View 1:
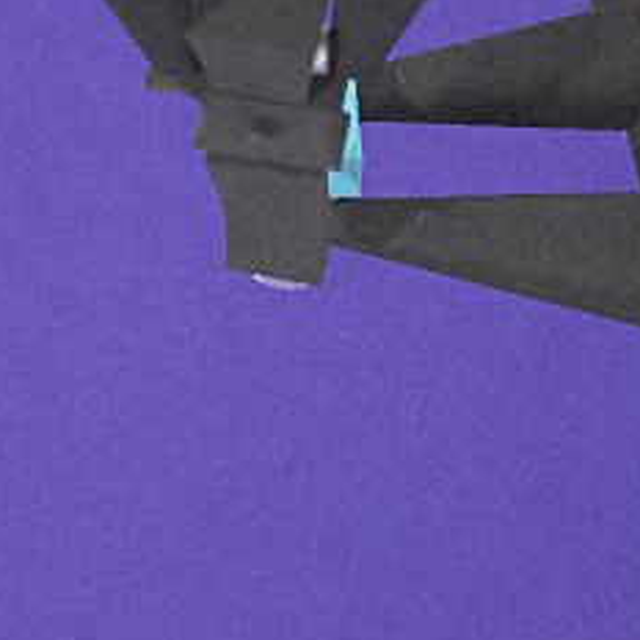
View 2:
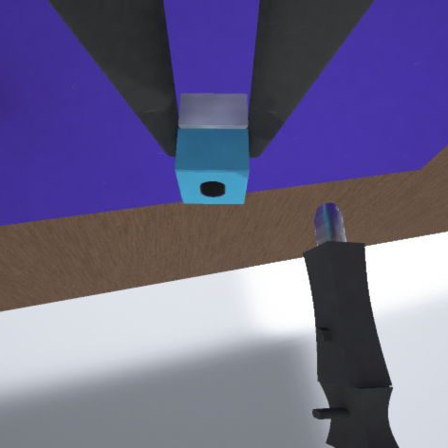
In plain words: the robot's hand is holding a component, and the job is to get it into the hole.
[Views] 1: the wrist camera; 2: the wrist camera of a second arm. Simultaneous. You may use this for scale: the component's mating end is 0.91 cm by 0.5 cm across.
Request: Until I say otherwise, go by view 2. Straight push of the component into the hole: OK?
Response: No. Turn the component 14 degrees counterclockwise, as seen from its back end. Shift the component 2.92 cm left and 0.67 cm to the near side. Then slide it straight in.
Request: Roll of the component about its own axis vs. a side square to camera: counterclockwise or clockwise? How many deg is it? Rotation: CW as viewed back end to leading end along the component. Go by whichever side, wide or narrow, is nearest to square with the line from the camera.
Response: 32 degrees clockwise
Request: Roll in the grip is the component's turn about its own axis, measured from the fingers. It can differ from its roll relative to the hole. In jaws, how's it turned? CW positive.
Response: +11°
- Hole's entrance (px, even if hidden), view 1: (290, 114)
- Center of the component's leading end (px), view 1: (283, 277)
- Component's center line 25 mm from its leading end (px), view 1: (276, 195)
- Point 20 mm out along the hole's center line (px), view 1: (289, 38)
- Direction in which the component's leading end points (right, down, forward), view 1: [0.04, 0.55, 0.84]
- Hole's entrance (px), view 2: (212, 189)
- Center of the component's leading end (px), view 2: (325, 206)
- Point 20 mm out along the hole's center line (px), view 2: (211, 267)
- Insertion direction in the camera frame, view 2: [0.01, -0.89, 0.46]
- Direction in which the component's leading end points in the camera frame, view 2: [-0.01, -0.90, 0.44]
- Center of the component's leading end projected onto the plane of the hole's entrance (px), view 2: (324, 194)
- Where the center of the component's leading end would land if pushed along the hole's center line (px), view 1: (283, 288)
